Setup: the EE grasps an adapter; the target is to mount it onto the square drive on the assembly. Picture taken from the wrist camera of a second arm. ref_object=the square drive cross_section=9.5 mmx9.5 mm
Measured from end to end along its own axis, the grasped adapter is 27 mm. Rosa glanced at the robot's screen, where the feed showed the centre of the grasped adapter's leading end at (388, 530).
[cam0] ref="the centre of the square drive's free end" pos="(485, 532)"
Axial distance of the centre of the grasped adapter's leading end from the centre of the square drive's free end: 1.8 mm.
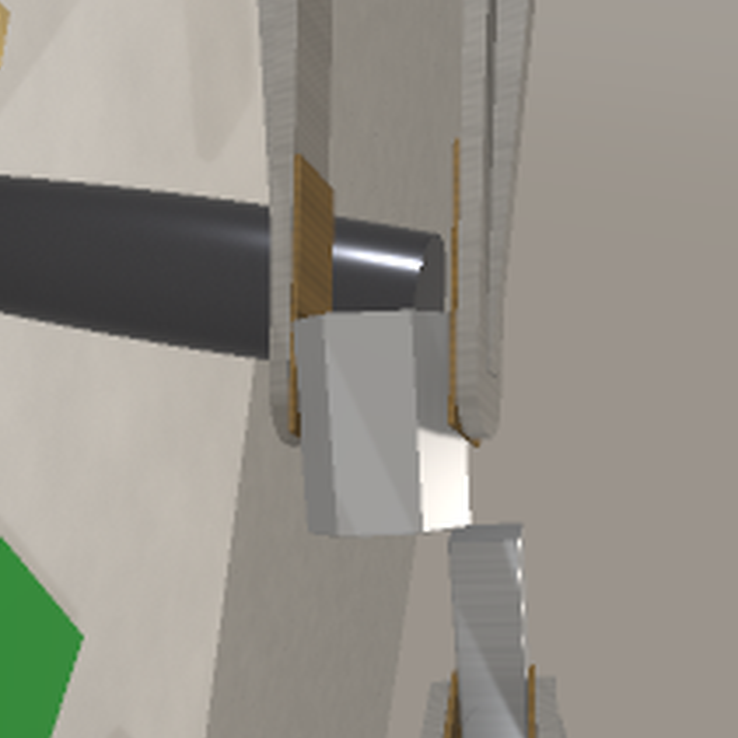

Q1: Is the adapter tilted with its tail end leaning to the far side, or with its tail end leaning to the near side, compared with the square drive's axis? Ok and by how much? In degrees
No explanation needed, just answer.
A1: Far side, 10 degrees
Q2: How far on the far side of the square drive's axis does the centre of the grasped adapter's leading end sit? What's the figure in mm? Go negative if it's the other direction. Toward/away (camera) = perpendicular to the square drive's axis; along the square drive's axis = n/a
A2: -2.3
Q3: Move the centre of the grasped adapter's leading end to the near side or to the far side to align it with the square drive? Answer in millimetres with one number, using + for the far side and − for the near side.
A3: 2.3
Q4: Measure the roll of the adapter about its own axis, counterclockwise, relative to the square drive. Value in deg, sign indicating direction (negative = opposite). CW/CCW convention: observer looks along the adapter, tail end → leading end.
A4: 3
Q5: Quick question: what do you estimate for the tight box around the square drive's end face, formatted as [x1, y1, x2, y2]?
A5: [447, 522, 523, 543]
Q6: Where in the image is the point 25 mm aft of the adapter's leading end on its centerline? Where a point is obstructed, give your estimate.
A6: (376, 335)
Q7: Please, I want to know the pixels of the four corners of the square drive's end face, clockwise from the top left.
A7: (454, 525), (523, 522), (518, 540), (447, 543)
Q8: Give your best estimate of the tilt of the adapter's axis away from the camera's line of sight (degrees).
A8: 86 degrees
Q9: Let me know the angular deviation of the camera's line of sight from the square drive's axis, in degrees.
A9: 76 degrees
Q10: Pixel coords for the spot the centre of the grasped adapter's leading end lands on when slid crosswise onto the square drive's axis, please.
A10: (485, 519)
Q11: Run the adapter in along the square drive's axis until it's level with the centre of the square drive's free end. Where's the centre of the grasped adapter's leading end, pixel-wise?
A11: (390, 543)
